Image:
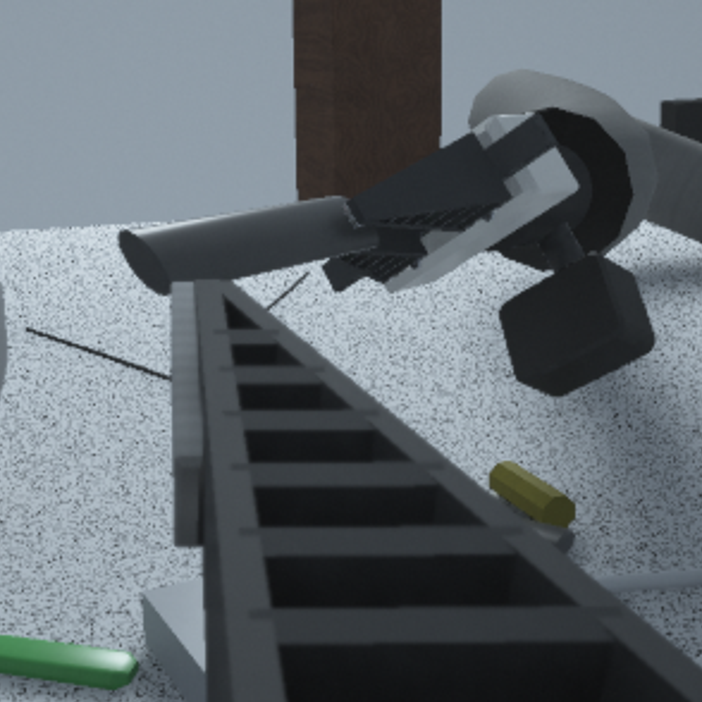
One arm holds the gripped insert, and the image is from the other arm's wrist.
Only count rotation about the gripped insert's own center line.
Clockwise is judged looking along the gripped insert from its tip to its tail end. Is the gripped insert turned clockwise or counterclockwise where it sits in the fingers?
counterclockwise
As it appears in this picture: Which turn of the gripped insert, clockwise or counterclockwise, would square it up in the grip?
clockwise
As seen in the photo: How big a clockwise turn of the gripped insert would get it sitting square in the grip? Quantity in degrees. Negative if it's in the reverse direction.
15
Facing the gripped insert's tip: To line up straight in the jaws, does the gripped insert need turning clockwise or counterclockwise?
clockwise
